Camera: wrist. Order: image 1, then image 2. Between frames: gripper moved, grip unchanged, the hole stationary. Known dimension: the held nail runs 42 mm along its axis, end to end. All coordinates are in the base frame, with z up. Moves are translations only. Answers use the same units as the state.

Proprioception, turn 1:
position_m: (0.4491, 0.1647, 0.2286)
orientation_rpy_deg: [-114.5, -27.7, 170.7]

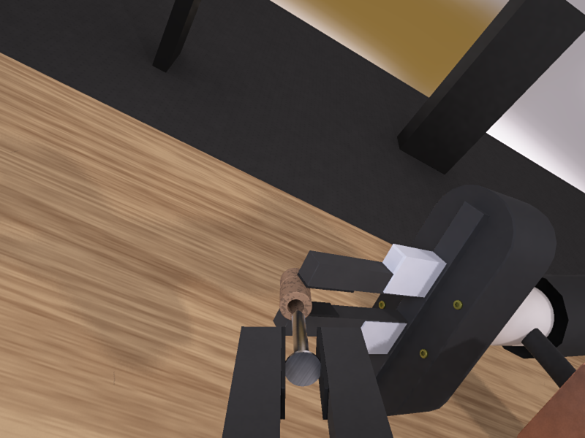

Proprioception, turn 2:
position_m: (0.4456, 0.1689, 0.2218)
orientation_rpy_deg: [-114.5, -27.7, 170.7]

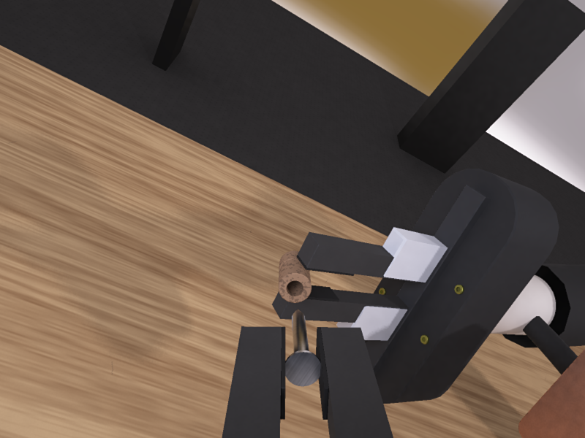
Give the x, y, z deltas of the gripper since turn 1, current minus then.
(-0.0035, 0.0042, -0.0068)
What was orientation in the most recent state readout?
[-114.5, -27.7, 170.7]
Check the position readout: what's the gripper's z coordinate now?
0.2218 m
